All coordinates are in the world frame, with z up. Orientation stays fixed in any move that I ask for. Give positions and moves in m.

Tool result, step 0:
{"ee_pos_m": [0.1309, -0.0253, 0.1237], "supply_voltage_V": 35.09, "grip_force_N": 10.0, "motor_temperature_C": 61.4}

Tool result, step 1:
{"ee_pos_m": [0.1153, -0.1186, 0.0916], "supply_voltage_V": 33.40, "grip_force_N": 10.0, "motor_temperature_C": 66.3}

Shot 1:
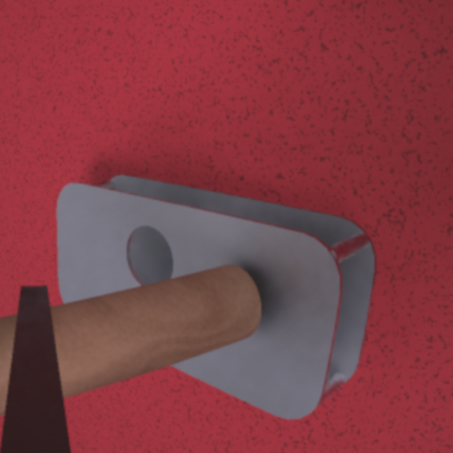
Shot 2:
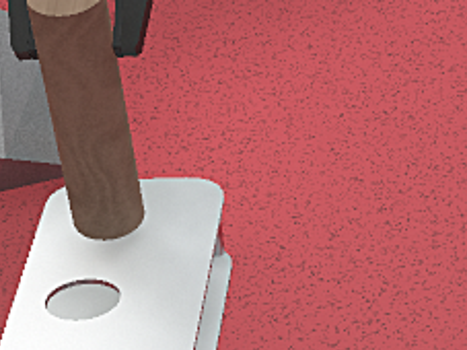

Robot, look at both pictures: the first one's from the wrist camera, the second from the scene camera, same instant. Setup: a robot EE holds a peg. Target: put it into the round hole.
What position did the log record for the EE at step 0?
[0.1309, -0.0253, 0.1237]

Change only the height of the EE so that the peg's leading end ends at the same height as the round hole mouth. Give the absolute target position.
[0.1153, -0.1186, 0.0869]
